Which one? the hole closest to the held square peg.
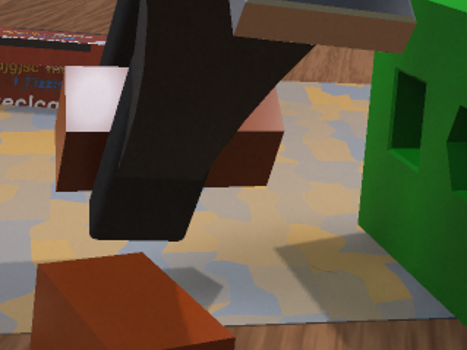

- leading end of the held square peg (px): [269, 127]
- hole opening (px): [406, 117]
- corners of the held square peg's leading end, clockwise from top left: [272, 70], [284, 130], [266, 185], [255, 124]
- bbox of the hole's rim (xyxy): [388, 70, 425, 169]
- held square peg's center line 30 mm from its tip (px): [114, 128]
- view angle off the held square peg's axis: 75.5 degrees
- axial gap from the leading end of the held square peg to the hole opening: 29.7 mm
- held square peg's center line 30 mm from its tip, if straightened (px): [114, 128]
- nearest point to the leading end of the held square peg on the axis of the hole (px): [270, 117]
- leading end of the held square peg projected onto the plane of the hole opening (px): [405, 127]
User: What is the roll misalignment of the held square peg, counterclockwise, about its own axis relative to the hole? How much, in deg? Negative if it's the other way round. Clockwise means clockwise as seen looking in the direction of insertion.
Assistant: -35.4
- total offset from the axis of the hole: 2.0 mm
